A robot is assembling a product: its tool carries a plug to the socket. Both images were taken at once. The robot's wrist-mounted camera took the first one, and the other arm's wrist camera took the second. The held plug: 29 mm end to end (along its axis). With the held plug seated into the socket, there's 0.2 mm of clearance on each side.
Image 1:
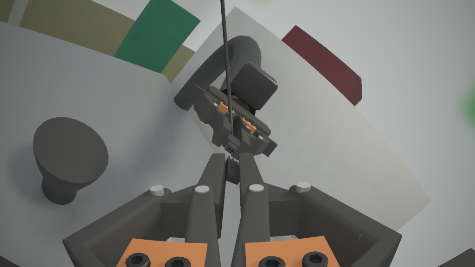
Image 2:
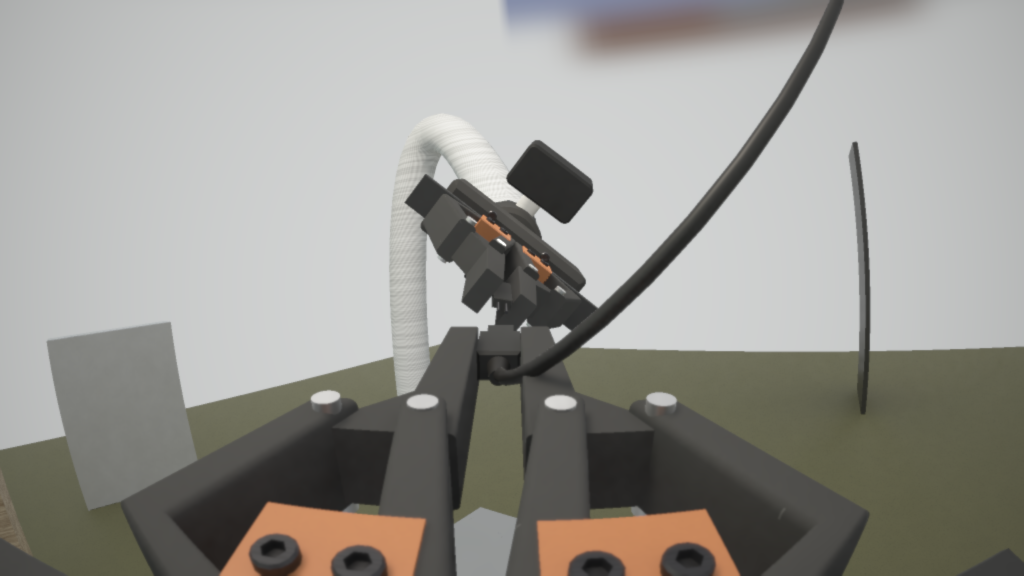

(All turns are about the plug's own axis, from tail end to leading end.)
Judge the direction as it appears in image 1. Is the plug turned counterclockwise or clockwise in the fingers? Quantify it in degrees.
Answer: 27° clockwise
